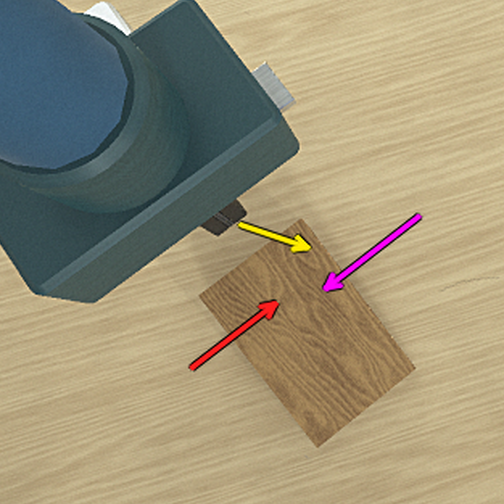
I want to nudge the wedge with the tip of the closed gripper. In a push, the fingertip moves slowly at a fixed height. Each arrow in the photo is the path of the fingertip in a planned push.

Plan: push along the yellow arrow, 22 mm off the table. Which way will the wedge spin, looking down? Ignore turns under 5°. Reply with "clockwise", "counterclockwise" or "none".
clockwise
